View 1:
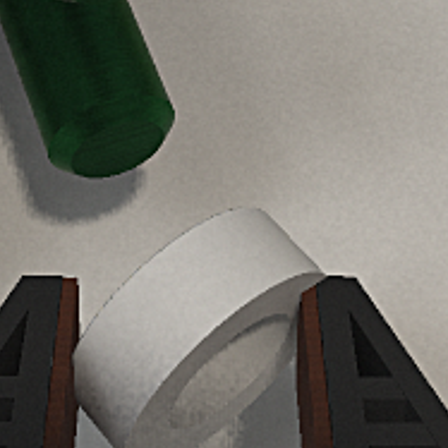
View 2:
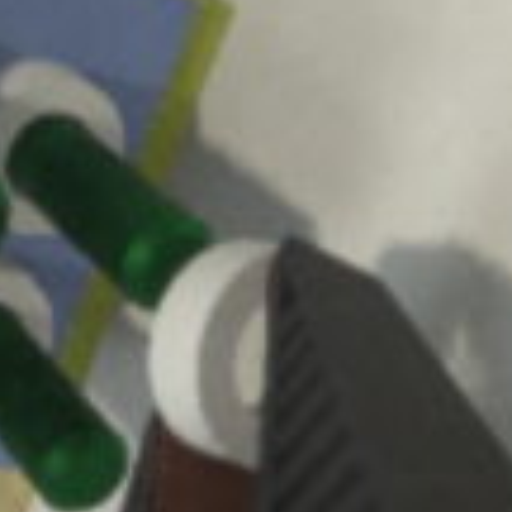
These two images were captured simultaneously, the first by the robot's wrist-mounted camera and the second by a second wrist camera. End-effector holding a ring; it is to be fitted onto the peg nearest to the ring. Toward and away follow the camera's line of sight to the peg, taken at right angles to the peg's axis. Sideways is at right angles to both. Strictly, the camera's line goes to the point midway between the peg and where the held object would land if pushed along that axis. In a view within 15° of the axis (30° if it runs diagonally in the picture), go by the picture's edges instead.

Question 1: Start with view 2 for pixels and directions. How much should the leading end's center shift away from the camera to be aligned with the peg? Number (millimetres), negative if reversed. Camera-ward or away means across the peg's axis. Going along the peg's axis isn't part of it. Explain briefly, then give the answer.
View 2: leading end at [238, 347], peg at [177, 270]
View 1: leading end at [170, 303], peg at [117, 150]
Let g be the gap along the axis, d the offset away from view 2's camera, and s the offset downward in view 2
s ≈ 2.3 mm
In view 2 it looks 11.8 mm out along the axis: 0.66 g + 0.75 d - 0.01 s = 11.8
In view 1 it looks 16.4 mm out along the axis: 0.88 g + 0.4 d - 0.27 s = 16.4
Solving: g = 20.3 mm, d = -2.1 mm
=> +2.1
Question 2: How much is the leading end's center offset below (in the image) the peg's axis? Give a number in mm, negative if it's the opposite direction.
+2.3
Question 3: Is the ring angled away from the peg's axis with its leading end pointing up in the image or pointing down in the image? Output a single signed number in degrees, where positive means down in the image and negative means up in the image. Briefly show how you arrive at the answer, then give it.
Leading end at [238, 347]
10 mm back along its center line: [290, 360]
If it were straight, that would be at [283, 387]
The difference has a component of 24.8 px up in the image
At about 8.49 px/mm, that's 24.8 / 8.49 = 2.9 mm
Its back end leans asin(2.9 / 10) = 17° that way, so its leading end points down in the image
=> +17
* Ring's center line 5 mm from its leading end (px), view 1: [201, 338]
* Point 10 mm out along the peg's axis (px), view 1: [147, 226]
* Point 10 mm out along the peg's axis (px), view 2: [215, 304]
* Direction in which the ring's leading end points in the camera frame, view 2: [-0.64, 0.03, 0.77]
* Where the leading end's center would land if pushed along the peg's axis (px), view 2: [157, 275]
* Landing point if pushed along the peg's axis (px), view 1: [107, 139]
